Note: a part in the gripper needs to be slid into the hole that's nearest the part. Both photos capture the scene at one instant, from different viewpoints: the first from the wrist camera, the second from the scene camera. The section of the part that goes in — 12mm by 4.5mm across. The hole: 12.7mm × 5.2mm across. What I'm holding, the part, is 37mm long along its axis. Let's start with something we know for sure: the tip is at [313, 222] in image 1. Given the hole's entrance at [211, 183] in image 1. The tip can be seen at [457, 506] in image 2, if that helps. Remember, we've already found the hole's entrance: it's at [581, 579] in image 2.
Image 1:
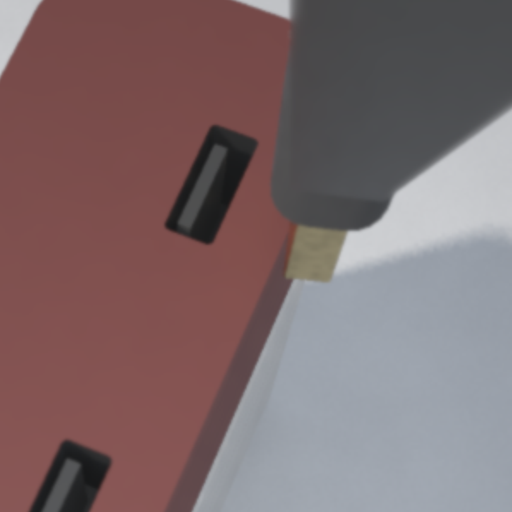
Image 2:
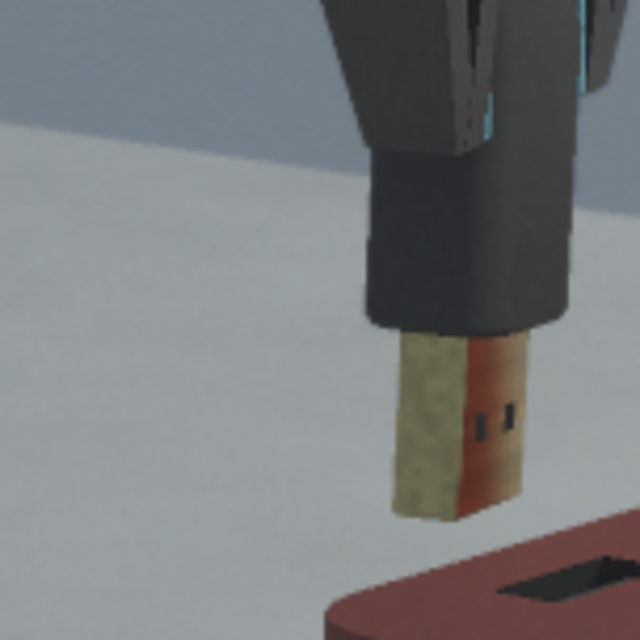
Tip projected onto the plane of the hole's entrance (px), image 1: [309, 239]

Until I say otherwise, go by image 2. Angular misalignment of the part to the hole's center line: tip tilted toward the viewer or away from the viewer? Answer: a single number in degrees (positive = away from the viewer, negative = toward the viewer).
-3

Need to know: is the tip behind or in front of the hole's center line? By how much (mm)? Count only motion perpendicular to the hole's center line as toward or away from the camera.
7.8 mm behind

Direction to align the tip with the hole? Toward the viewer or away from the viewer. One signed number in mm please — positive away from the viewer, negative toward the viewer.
-7.8
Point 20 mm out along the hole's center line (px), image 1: [228, 19]
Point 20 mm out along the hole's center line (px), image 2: [588, 265]
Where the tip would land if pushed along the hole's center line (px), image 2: [456, 548]

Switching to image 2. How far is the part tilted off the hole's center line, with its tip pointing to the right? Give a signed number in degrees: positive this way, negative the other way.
-2
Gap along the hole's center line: 2.8 mm

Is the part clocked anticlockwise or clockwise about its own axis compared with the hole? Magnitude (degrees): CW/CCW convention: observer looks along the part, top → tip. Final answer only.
15 degrees anticlockwise
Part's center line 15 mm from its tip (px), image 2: [469, 274]

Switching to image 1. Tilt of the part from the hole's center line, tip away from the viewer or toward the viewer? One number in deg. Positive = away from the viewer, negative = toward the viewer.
3
